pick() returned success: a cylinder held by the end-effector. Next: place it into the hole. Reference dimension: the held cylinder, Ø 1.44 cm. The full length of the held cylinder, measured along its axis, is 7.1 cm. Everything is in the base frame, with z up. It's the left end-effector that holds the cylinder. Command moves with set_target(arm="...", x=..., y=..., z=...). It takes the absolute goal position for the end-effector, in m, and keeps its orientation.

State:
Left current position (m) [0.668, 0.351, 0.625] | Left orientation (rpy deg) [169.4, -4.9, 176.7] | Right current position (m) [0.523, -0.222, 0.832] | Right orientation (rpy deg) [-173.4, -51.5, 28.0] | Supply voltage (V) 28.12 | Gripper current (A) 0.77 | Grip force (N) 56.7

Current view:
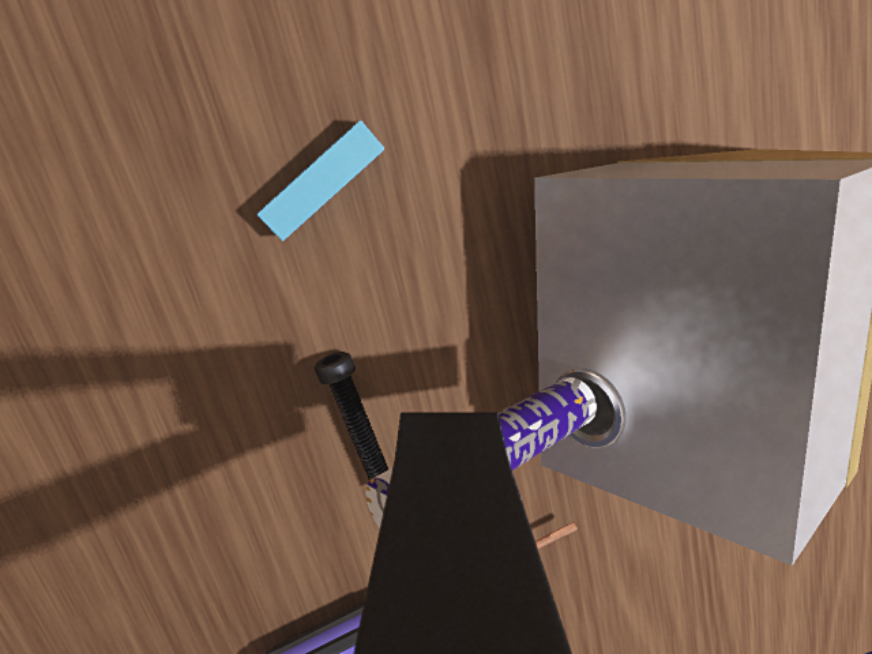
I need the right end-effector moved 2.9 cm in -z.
set_target(arm="right", x=0.523, y=-0.222, z=0.803)

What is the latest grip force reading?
56.7 N
